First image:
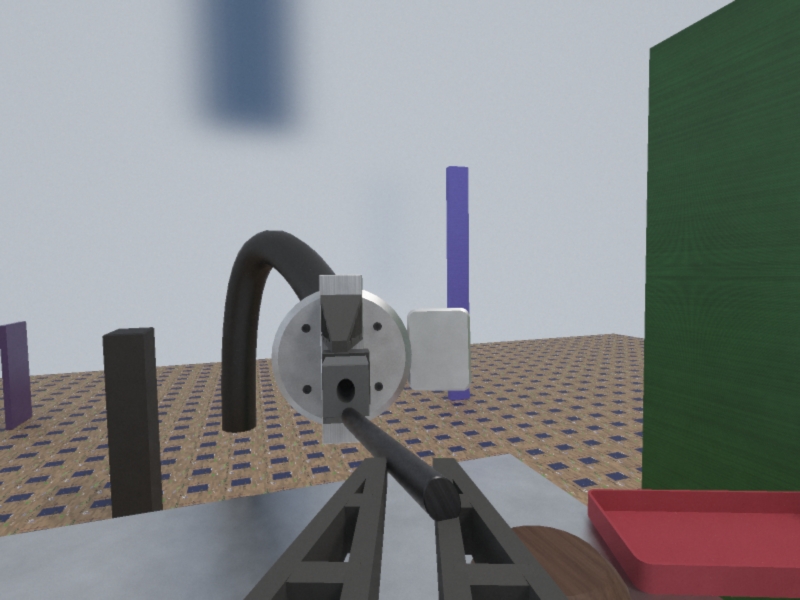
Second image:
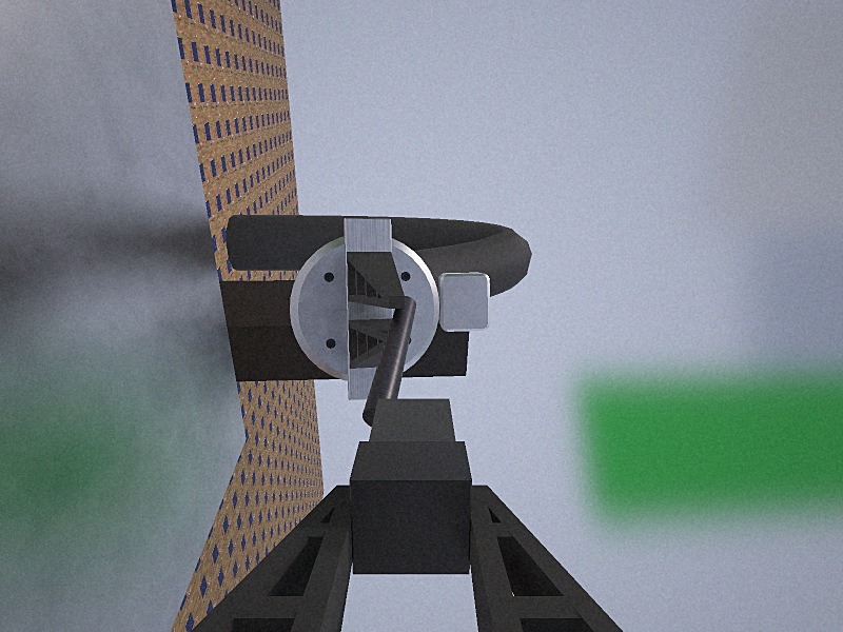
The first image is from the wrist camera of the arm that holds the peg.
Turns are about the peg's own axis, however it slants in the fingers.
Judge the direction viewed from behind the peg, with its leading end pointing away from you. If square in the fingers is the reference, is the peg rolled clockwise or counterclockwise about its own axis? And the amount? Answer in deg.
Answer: 28° counterclockwise

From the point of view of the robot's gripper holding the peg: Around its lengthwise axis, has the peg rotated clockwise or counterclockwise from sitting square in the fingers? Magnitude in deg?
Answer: 28° counterclockwise

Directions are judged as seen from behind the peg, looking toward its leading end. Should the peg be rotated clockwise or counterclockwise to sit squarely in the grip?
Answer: Clockwise

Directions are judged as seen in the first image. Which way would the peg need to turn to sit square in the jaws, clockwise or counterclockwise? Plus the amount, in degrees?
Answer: 28° clockwise
